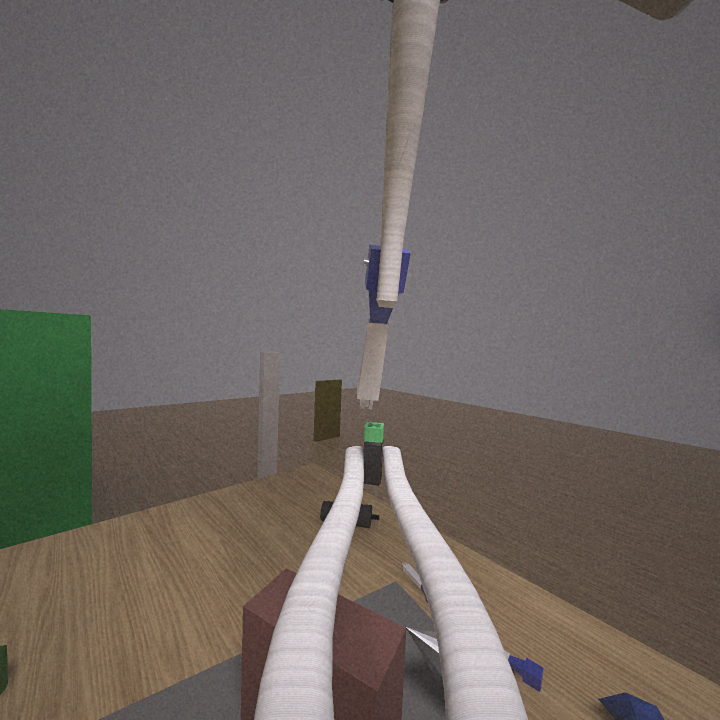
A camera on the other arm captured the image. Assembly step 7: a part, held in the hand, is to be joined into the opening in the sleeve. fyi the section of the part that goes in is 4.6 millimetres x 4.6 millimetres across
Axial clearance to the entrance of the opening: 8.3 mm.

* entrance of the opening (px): [374, 425]
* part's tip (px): [365, 405]
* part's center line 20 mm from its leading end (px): [372, 360]
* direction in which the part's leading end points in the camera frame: [-0.11, 0.89, 0.44]
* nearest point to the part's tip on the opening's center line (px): [375, 405]
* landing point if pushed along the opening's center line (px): [365, 425]
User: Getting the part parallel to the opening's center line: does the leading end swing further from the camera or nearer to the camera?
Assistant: nearer
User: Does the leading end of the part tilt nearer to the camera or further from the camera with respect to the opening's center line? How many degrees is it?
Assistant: 19° further
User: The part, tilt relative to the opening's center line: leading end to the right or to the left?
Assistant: left
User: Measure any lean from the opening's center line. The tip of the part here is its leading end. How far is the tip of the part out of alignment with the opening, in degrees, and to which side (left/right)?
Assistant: 6 degrees, left
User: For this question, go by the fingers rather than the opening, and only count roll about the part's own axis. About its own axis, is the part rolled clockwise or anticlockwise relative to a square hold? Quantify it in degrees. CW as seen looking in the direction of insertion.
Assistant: Can't tell exactly from this view: probably between 25° clockwise and 16° anticlockwise. I'd look again from closer, or from another side.
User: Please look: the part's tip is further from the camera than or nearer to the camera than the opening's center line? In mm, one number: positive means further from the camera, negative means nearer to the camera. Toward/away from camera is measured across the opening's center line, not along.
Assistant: -1.2
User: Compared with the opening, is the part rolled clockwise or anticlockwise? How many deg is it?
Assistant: Unclear from this view: probably between 18° clockwise and 22° anticlockwise. I'd look again from closer, or from another side.
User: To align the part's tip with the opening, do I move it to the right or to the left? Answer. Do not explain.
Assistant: right
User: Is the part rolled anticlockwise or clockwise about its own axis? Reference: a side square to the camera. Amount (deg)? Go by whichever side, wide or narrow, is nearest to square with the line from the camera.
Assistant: Can't tell exactly from this view: probably between 1° anticlockwise and 42° anticlockwise. A closer look or another angle would help.
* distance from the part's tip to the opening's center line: 3.9 mm
